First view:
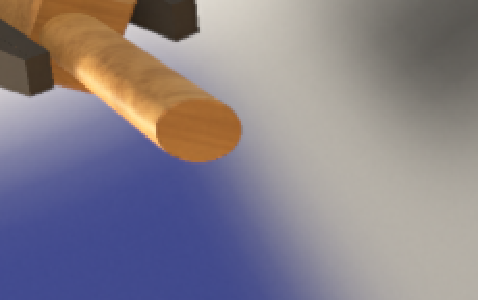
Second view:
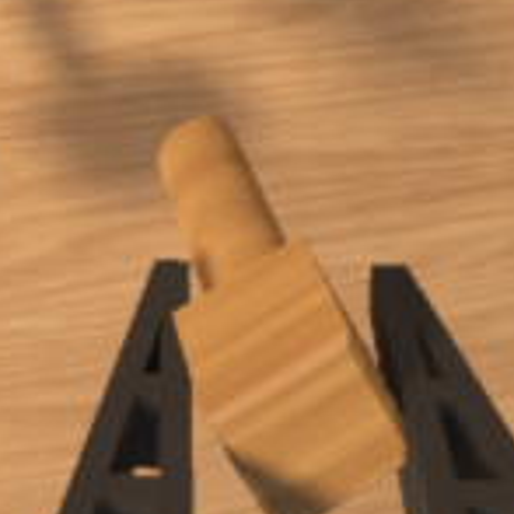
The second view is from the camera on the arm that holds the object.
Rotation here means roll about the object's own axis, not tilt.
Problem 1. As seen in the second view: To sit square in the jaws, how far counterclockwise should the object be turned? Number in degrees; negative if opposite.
-30
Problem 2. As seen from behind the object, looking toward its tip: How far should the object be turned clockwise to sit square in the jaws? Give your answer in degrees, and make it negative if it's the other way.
30
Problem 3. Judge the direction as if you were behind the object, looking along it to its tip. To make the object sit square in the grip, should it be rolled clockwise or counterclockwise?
Clockwise
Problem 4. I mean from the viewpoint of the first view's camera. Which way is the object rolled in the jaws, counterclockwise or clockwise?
Clockwise
